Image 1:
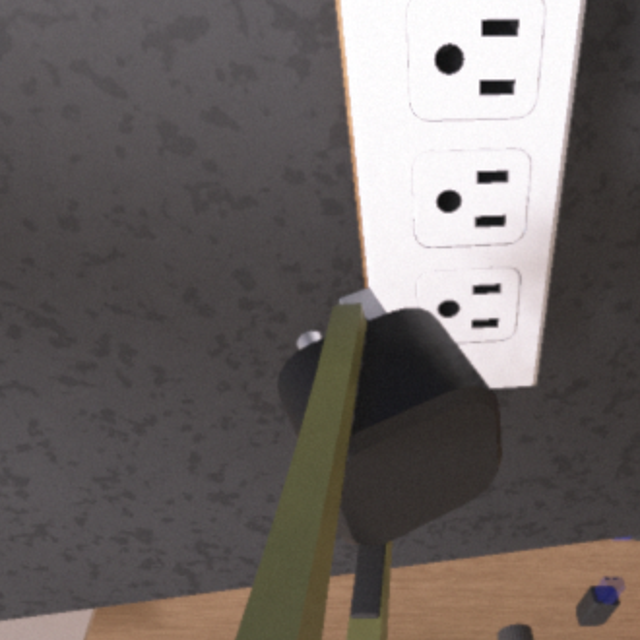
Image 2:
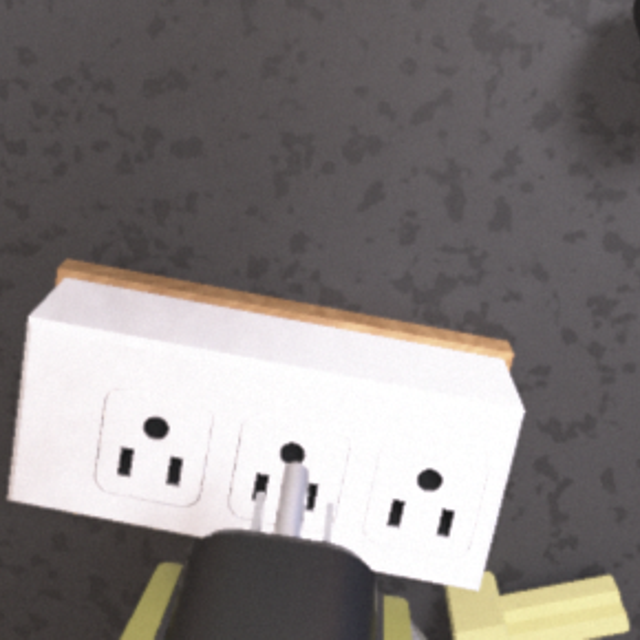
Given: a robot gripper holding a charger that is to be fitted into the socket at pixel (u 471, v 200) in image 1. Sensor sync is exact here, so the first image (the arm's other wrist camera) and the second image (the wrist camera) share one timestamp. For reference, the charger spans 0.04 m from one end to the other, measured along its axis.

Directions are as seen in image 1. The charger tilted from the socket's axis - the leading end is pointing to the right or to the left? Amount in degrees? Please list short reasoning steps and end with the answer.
Leading end at [337, 328]
30 mm back along its center line: [396, 432]
If it were straight, that would be at [332, 444]
The difference has a component of 64.2 px to the right
At about 6.08 px/mm, that's 64.2 / 6.08 = 10.6 mm
Its tail end leans asin(10.6 / 30) = 21° that way, so its leading end points to the left
=> Left, 21°
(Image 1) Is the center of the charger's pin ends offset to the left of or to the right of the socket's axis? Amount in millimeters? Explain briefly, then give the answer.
Leading end at [337, 328], socket at [471, 200]
Gap along the axis ≈ 47.9 mm
Pushed straight in, it lands at [342, 208]
Its miss has a component of 129.7 px to the left
Scale that way ≈ 3.92 px/mm
Offset = 129.7 / 3.92 = 33.1 mm
=> Left, 33.1 mm
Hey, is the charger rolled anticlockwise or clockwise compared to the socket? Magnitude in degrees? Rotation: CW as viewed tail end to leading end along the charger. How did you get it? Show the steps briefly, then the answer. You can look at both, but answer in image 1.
Across its leading end, its midline runs from [297, 343] to [375, 313]
Matched to the socket, that would run from [296, 340] to [375, 316]
So it's rolled about 6° anticlockwise
=> Anticlockwise, 6°
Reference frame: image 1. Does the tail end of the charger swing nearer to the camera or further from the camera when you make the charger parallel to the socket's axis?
Nearer
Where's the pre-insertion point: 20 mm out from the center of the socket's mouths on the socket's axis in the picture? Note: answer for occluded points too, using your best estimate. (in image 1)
[482, 242]
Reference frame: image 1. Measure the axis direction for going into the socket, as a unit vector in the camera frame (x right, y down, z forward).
[-0.12, -0.66, 0.74]
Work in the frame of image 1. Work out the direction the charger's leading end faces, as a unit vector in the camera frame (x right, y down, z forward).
[-0.46, -0.61, 0.65]
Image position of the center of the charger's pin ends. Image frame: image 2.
[296, 488]
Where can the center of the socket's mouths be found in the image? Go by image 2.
[288, 474]
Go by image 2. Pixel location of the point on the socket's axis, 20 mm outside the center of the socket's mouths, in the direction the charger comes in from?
[281, 533]
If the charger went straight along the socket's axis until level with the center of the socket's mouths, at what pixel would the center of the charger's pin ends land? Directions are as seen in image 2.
[308, 355]
